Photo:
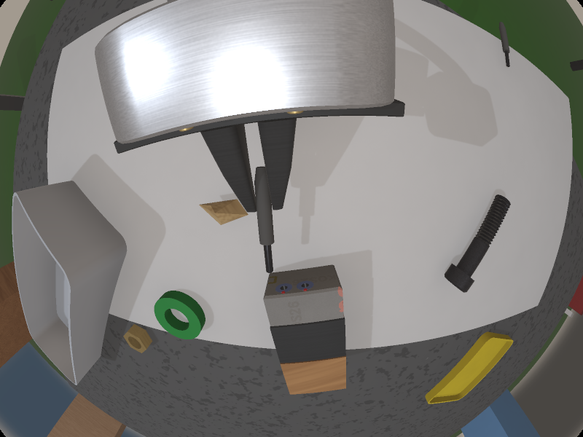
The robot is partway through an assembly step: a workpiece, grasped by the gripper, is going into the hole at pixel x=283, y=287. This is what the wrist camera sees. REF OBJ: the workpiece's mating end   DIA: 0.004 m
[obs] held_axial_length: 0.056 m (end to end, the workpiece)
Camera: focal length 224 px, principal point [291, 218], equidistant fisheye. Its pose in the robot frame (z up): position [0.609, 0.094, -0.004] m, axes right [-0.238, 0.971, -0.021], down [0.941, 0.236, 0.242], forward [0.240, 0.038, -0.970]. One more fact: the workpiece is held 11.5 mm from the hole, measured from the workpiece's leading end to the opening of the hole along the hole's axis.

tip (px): [269, 271]
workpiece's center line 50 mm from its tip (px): [262, 180]
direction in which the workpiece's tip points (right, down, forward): [0.04, 0.94, 0.33]
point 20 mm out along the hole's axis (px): [277, 256]
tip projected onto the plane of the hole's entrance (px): [273, 289]
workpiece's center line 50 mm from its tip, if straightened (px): [252, 180]
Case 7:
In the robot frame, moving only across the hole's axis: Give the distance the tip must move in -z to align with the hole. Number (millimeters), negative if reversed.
0
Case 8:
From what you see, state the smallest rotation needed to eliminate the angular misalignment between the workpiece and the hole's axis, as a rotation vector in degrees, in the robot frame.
[2, -5, 7]
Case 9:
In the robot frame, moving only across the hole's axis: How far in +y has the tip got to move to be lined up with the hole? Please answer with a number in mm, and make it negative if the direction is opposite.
+5
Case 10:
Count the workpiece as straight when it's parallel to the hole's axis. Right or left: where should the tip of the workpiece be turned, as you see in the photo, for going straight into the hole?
right
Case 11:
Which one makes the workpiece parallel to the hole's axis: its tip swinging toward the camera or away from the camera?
toward
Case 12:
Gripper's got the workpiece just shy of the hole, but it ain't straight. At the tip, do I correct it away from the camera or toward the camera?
Toward
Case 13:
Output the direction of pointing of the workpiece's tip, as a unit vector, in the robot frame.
[0.96, 0.27, -0.09]
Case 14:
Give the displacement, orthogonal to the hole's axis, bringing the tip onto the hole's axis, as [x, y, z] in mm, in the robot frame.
[-2.2, 5.4, -0.4]
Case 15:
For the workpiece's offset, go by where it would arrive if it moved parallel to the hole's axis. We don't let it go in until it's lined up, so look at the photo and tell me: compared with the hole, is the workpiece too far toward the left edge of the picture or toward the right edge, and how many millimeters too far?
Toward the left edge, 6 mm
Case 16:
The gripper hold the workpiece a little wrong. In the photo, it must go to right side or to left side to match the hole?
Right side
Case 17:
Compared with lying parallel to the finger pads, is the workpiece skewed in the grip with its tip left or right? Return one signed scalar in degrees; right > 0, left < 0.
-3
